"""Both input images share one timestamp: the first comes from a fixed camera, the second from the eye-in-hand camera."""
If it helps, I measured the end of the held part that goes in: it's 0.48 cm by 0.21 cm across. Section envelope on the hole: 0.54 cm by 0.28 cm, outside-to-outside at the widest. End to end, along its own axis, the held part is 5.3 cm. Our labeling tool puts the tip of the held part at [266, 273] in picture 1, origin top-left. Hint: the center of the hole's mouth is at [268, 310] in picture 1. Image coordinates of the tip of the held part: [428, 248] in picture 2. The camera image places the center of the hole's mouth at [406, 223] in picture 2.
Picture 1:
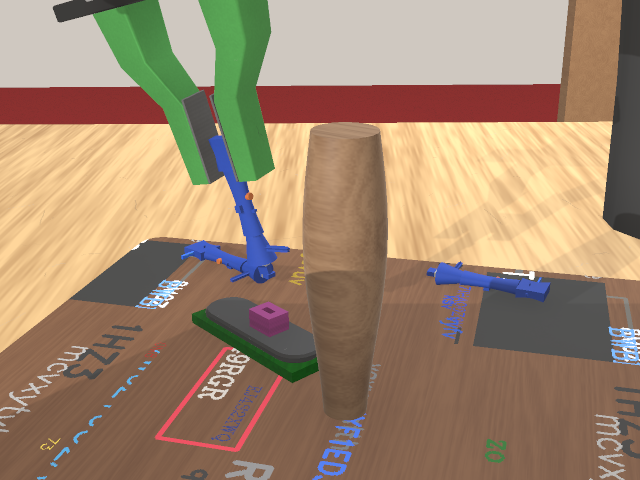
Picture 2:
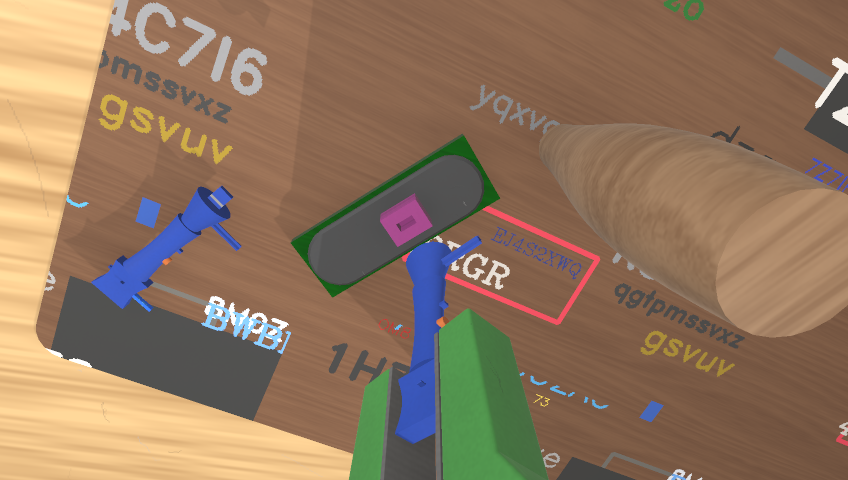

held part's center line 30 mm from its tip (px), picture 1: [242, 198]
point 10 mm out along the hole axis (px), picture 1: [267, 286]
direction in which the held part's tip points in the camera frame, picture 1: [0.26, 0.90, 0.35]
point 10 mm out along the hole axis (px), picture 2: [406, 234]
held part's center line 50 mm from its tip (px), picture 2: [429, 410]
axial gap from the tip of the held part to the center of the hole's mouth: 1.8 cm
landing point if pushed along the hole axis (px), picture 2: [425, 226]
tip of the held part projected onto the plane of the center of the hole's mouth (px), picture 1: [267, 317]

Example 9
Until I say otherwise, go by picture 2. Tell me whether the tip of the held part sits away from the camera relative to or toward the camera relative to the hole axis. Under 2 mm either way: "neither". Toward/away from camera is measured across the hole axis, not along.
neither

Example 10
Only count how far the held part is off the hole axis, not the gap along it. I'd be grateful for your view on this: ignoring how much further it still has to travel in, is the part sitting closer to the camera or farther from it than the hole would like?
farther

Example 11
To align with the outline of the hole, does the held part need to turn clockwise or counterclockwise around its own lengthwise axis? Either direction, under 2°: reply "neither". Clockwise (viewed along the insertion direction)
clockwise

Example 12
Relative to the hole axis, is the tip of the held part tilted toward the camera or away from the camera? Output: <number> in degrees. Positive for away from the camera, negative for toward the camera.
-13.8

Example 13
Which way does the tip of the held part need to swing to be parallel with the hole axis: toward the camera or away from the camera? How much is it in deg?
away, 13.8°

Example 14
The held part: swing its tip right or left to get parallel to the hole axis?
left

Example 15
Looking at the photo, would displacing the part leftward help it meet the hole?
Yes

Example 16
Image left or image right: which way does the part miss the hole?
Image right
